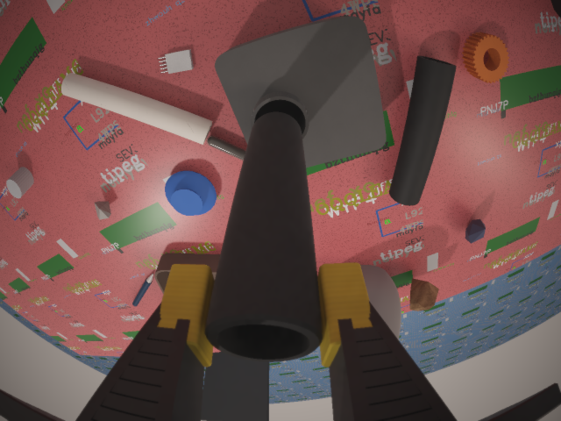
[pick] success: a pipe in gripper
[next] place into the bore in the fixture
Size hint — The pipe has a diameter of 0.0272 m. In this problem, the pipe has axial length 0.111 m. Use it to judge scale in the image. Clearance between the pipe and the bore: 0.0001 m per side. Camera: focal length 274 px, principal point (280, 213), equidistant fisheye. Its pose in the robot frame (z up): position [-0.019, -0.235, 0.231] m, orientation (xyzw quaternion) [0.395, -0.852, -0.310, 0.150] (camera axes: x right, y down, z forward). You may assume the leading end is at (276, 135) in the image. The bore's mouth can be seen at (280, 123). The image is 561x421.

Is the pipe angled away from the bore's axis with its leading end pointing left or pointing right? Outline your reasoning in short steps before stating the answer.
Leading end at (276, 135)
50 mm back along its center line: (272, 189)
If it were straight, that would be at (276, 189)
The difference has a component of 3.4 px left
At about 2.62 px/mm, that's 3.4 / 2.62 = 1.3 mm
Its back end leans asin(1.3 / 50) = 1° that way, so its leading end points right
Final answer: Right
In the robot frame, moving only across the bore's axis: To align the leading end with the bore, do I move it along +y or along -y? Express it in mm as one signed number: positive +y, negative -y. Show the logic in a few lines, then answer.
Move right ≈ 2.0 mm, along [-0.64, -0.77, 0.00]
Move farther from the camera ≈ -5.9 mm, along [-0.77, 0.64, 0.00]
y: 2.0 × -0.77 + -5.9 × 0.64 = -5.3 mm
Final answer: -5.3
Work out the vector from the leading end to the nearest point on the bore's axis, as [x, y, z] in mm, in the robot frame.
[3.2, -5.3, 0.0]
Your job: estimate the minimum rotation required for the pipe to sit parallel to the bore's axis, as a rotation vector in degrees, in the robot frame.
[1, -1, 0]
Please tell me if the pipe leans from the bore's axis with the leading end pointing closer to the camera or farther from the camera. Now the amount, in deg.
0°
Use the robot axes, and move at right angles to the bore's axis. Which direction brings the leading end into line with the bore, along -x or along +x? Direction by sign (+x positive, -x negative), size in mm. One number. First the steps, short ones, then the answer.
Move right ≈ 2.0 mm, along [-0.64, -0.77, 0.00]
Move farther from the camera ≈ -5.9 mm, along [-0.77, 0.64, 0.00]
x: 2.0 × -0.64 + -5.9 × -0.77 = 3.3 mm
Final answer: 3.3
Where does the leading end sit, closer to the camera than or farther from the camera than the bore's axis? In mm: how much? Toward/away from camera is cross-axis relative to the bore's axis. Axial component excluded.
5.9 mm farther
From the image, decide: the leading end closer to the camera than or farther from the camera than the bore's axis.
Farther
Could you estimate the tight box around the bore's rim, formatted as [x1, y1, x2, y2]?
[254, 99, 305, 146]
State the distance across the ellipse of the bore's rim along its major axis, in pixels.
51
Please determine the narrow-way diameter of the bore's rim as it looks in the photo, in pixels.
47
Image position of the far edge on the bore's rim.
(280, 146)
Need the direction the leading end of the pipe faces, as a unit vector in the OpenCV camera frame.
[0.02, -0.65, 0.76]
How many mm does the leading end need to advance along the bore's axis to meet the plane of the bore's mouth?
2.2 mm
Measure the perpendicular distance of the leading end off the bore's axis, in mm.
6.2
